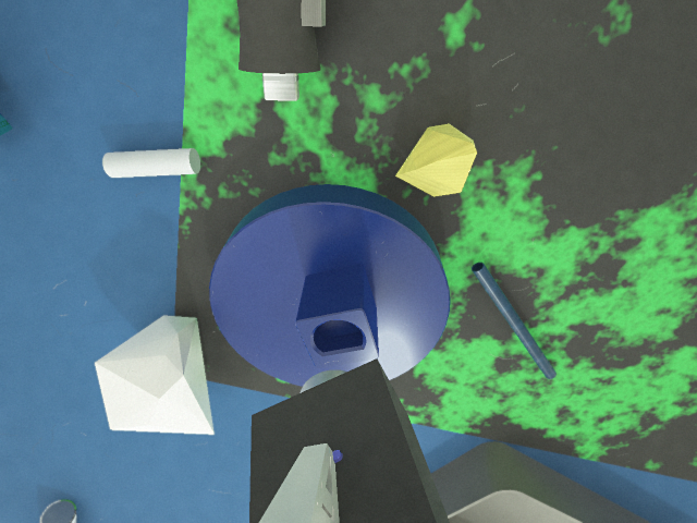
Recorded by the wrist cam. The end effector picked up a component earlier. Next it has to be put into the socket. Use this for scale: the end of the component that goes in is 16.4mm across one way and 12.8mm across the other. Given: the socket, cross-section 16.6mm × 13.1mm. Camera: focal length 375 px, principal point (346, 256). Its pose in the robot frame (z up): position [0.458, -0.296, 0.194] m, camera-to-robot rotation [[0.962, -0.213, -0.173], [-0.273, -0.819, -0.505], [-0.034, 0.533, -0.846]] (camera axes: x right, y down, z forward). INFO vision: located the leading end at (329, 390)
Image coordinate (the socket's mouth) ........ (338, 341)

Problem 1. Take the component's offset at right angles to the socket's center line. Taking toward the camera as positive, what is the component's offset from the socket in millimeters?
4.7 mm

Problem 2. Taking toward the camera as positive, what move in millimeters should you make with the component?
-4.7 mm

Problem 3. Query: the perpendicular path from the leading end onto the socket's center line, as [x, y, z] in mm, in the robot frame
[-0.3, -4.9, 0.0]

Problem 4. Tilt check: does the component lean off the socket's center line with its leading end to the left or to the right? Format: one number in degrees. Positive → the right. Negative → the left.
-13

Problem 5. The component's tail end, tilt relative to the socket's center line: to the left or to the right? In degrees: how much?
Right, 13°

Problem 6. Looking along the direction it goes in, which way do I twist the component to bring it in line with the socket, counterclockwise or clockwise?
Twist it 7° clockwise.

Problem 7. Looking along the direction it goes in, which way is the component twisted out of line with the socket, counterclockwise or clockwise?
It's twisted 7° counterclockwise out of line.

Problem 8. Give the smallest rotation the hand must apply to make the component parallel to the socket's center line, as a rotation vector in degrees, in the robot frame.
[-2, -13, 0]

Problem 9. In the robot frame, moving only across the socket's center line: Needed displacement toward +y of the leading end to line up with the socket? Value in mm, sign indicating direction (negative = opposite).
-4.9
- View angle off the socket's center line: 45°
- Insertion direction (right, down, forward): [0.03, -0.53, 0.85]
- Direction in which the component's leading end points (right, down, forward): [-0.19, -0.50, 0.84]

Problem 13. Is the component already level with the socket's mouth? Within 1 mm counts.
No
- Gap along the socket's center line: 23.2 mm
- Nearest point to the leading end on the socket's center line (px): (333, 401)
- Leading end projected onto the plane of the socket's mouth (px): (334, 330)
